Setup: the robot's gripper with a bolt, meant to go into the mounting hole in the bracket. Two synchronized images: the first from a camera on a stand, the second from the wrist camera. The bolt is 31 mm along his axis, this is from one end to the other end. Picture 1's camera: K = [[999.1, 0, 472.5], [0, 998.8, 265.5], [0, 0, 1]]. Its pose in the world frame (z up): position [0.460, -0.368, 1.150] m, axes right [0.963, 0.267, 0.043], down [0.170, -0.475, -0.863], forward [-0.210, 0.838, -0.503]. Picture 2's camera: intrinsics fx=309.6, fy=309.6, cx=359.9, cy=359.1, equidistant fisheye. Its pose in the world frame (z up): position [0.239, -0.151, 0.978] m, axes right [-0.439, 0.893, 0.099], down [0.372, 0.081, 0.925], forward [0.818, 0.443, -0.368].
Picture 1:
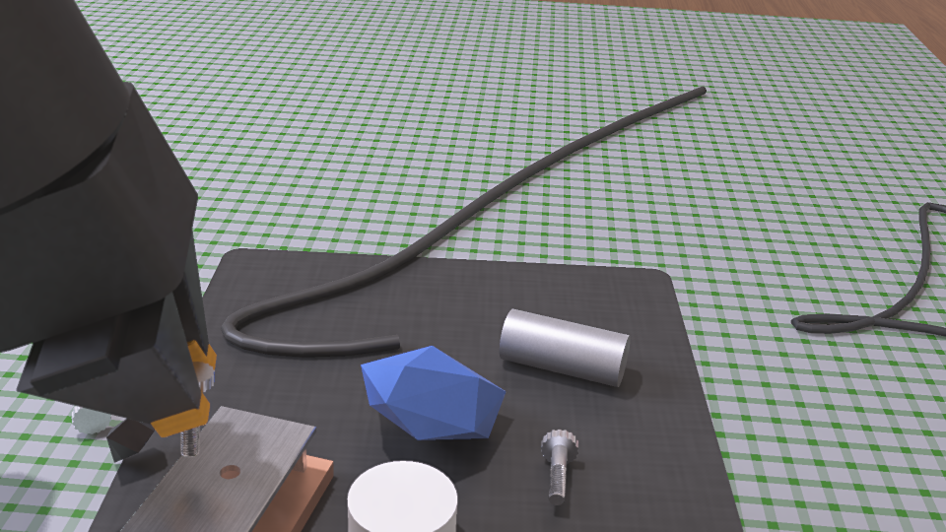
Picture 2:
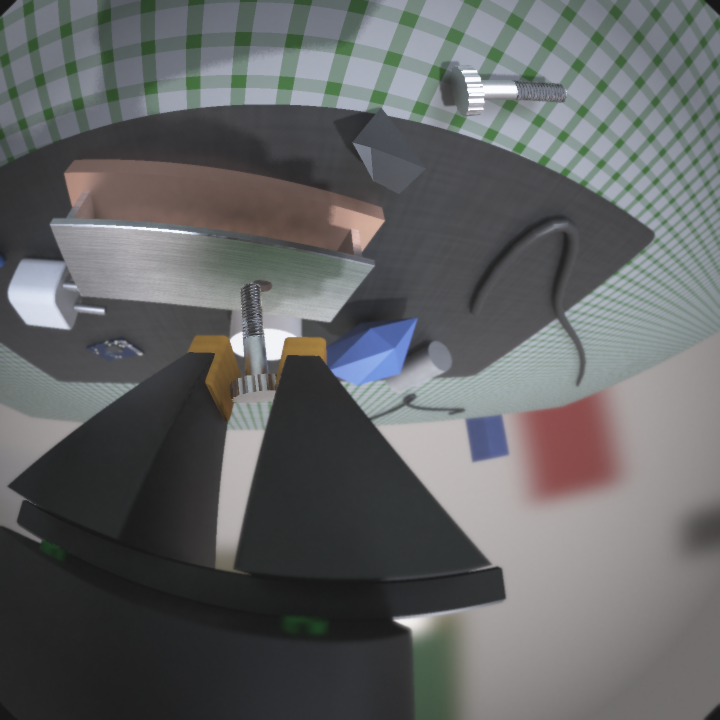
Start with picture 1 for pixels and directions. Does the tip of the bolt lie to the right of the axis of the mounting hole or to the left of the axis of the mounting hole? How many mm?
Left, 12 mm
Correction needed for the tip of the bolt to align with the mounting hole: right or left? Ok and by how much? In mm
Right, 12 mm
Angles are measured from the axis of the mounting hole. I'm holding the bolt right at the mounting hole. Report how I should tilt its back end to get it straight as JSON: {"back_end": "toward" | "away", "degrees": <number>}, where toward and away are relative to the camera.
{"back_end": "toward", "degrees": 5}
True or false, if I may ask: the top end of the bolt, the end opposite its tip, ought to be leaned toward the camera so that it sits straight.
True
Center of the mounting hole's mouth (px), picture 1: (230, 471)
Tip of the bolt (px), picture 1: (190, 452)
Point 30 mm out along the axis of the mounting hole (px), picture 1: (222, 401)
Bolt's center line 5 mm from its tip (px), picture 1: (190, 440)
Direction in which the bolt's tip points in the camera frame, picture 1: [-0.13, 0.91, 0.40]
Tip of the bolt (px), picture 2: (250, 287)
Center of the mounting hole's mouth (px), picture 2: (261, 285)
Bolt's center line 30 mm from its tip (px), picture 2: (259, 393)
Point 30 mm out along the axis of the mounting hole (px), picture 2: (257, 372)
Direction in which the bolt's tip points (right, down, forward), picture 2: [-0.19, -0.95, 0.26]
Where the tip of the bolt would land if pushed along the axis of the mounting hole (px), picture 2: (253, 262)
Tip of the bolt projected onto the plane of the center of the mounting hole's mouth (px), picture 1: (192, 474)
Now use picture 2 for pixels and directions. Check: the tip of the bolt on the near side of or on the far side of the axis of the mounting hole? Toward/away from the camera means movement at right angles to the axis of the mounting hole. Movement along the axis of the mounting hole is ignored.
Near side
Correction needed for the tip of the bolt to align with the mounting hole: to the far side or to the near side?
Far side
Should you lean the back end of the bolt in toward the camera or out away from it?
toward
